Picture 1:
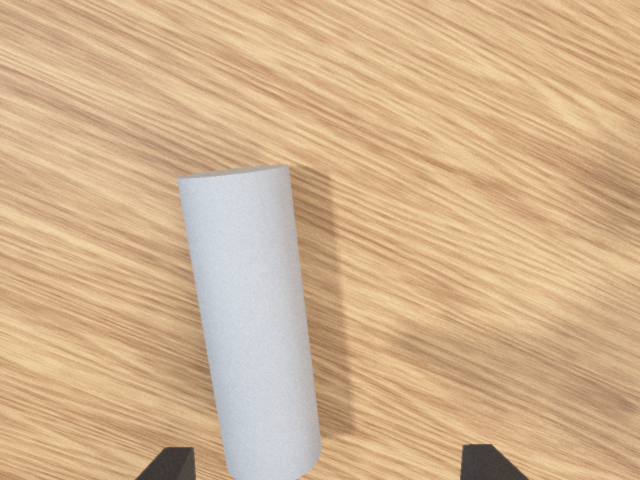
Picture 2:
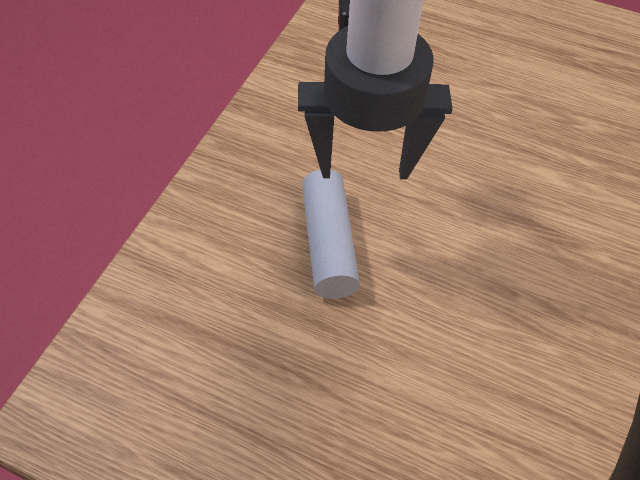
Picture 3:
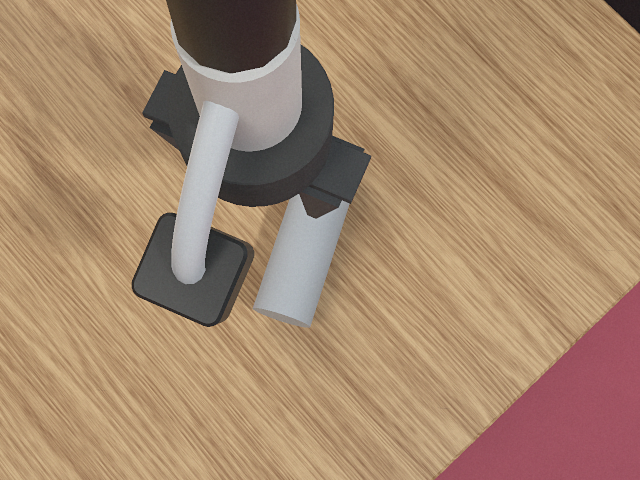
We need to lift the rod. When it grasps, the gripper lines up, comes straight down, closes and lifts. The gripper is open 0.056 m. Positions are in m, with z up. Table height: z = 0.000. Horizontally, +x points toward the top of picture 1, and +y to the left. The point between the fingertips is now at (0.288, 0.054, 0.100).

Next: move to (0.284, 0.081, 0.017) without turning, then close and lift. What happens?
It's held firmly, and lifts cleanly.

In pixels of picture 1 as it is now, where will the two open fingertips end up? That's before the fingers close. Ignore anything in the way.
(180, 324) and (323, 323)
